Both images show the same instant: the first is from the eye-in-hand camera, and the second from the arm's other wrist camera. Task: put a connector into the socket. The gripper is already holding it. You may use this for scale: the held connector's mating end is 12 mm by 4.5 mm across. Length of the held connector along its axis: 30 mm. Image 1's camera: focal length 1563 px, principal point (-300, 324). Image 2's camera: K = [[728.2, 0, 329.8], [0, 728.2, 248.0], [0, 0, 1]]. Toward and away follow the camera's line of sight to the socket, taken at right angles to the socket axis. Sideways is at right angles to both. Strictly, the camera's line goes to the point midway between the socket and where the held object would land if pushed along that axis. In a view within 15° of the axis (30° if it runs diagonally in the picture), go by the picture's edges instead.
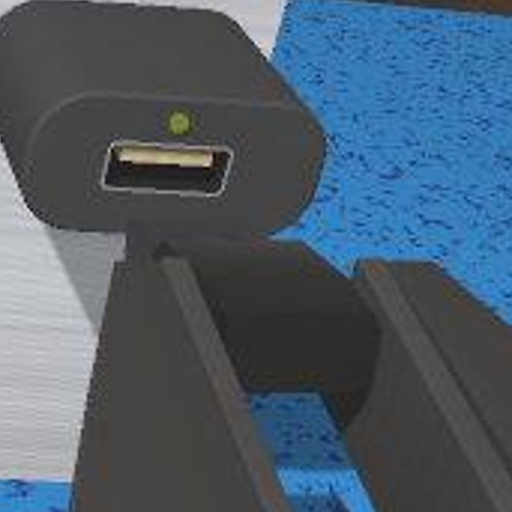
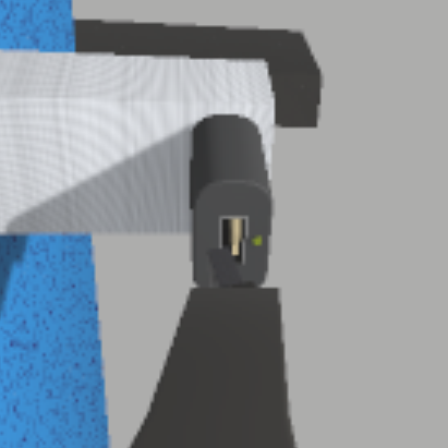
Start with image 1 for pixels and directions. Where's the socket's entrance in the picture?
(166, 168)
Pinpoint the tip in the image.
(184, 240)
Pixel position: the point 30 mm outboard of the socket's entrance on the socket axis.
(255, 318)
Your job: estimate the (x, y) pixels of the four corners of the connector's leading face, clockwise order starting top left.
(126, 219), (246, 218), (240, 260), (122, 262)
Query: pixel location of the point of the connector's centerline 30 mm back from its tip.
(298, 351)
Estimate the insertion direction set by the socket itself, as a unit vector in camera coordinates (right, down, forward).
[-0.01, -0.53, 0.85]
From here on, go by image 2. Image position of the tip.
(219, 270)
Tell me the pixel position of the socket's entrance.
(232, 240)
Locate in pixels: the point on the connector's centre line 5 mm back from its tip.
(225, 286)
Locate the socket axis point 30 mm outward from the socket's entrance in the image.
(242, 342)
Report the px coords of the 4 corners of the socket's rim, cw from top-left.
(221, 216), (245, 216), (242, 262), (219, 262)
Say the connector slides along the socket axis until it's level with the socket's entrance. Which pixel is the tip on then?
(217, 240)
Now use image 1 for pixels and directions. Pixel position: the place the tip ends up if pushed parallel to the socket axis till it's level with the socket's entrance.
(159, 196)
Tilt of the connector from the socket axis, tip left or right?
left
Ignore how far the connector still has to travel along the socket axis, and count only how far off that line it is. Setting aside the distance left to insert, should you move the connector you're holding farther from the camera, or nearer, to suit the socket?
Nearer
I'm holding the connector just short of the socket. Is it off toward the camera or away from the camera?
It's off away from the camera.
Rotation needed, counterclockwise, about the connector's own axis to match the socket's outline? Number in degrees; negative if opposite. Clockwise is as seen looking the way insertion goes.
-4
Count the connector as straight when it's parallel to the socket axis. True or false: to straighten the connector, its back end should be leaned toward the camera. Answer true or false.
false
